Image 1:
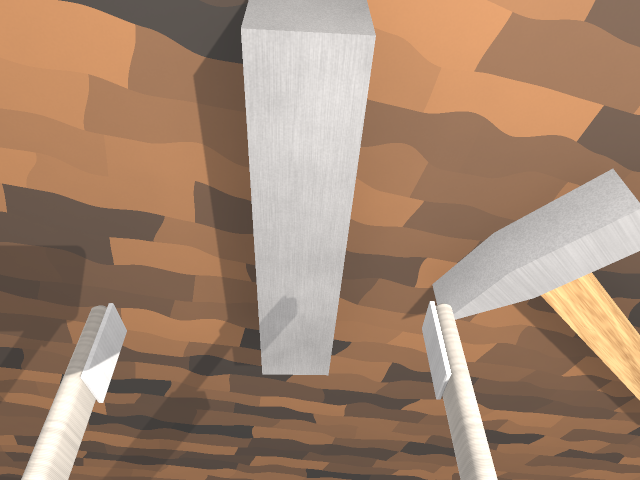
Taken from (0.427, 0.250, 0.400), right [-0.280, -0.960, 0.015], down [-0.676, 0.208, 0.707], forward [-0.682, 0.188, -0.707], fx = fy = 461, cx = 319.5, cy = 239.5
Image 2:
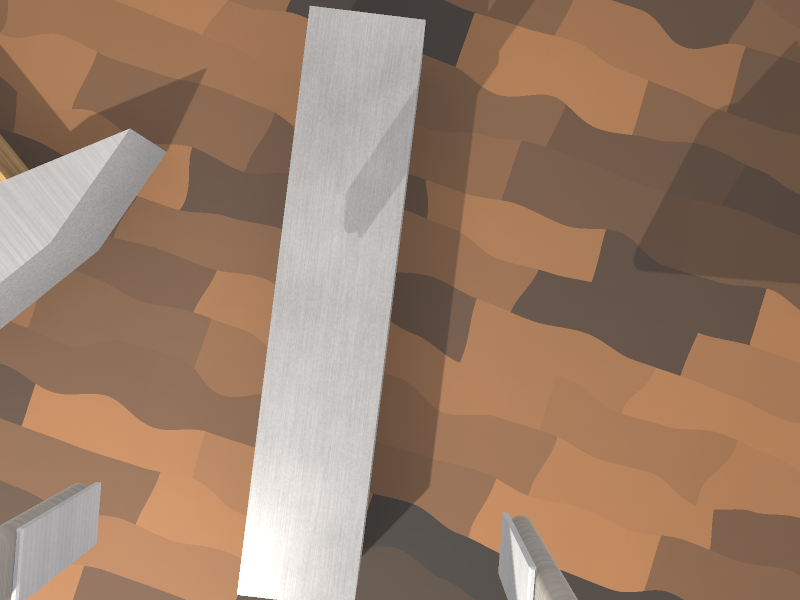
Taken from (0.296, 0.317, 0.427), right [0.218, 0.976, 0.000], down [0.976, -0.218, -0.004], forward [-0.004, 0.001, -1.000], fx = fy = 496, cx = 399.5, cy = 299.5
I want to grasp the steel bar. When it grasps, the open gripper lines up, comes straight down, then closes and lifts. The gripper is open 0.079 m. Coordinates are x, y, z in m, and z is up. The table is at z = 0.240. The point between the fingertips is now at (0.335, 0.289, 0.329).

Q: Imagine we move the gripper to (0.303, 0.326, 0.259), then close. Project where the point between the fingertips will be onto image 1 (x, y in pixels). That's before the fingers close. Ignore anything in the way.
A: (228, 239)

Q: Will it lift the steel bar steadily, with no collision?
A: No.

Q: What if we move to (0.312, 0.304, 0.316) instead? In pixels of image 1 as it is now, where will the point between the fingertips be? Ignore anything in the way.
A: (257, 332)

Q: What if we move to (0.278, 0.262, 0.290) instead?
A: (394, 304)

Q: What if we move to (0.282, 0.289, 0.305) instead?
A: (327, 344)

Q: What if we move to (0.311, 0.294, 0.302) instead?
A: (288, 293)

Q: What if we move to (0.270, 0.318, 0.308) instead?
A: (264, 377)

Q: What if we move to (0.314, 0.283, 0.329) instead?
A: (318, 353)

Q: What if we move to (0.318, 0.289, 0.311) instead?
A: (295, 298)
